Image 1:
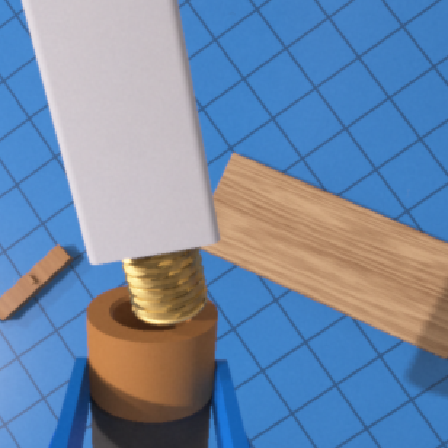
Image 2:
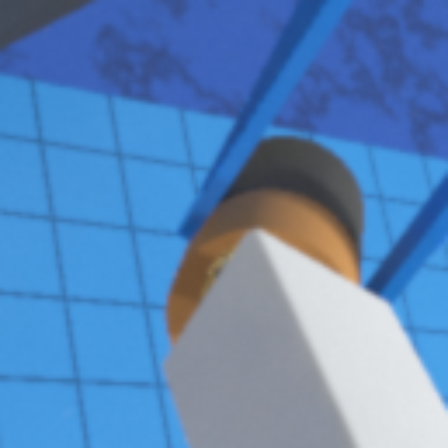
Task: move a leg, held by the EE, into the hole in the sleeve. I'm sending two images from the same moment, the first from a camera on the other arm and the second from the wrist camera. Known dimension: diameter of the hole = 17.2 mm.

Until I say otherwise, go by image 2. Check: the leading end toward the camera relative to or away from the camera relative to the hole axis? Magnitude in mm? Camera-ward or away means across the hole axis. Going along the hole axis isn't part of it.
toward, 6.4 mm

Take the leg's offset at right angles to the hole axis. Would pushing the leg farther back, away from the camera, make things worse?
No

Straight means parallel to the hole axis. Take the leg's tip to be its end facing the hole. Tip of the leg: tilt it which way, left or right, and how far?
13.9° to the right

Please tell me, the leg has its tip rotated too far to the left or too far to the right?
Too far to the left.
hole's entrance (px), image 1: [152, 310]
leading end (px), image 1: [170, 303]
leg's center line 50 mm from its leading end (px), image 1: [115, 46]
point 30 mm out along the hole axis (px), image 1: [154, 173]
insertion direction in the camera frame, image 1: [-0.01, 0.89, 0.46]
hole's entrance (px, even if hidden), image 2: [261, 321]
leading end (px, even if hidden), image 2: [256, 290]
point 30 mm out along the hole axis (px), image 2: [241, 409]
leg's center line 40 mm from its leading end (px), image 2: [308, 409]
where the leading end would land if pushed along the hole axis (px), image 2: [258, 279]
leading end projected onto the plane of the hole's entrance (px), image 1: [170, 322]
